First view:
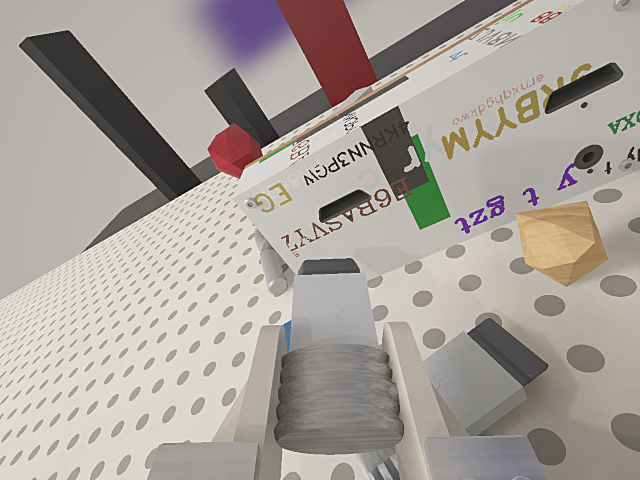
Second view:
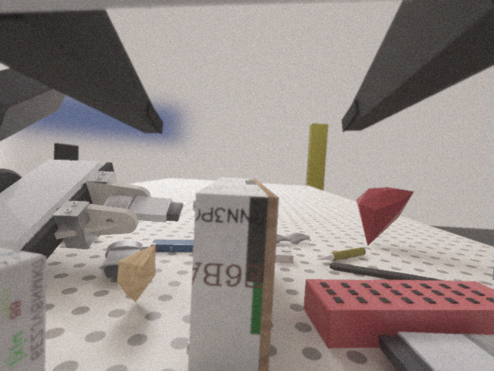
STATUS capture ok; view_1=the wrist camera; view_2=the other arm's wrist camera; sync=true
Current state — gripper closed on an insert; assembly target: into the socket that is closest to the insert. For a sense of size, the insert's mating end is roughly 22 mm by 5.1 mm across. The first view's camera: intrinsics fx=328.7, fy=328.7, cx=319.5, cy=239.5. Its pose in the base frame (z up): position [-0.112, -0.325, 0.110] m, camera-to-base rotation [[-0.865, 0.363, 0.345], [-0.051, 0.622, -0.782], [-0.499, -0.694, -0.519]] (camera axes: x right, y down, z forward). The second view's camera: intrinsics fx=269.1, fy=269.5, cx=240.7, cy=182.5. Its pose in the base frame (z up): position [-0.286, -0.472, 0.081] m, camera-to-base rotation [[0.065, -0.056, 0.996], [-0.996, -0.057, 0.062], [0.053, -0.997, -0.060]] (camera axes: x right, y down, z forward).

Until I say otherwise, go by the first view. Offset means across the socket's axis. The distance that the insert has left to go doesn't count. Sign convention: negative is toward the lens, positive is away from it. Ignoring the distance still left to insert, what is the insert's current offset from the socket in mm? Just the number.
6
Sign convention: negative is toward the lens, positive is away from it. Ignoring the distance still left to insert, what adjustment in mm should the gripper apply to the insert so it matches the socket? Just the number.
-6
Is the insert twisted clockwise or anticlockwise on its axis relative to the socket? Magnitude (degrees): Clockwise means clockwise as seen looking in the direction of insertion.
clockwise, 28 deg
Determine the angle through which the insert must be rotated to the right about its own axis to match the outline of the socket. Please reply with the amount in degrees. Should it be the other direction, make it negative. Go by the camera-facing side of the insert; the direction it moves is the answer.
-28
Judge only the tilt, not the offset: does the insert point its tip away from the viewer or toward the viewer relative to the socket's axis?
away
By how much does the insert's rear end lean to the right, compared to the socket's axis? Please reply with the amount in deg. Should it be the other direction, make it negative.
+1
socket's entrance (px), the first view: [342, 205]
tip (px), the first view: [328, 264]
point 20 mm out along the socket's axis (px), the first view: [346, 233]
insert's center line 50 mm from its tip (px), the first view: [337, 401]
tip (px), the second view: [181, 211]
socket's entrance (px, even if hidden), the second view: [216, 212]
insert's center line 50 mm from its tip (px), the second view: [119, 206]
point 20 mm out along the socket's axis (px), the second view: [191, 210]
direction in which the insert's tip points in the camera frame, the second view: [1.00, 0.08, 0.03]
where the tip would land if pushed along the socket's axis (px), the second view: [217, 212]
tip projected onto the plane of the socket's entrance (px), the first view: [326, 218]
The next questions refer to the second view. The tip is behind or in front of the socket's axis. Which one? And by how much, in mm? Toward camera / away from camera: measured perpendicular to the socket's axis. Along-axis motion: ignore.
behind, 9 mm
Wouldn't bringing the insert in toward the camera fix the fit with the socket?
Yes
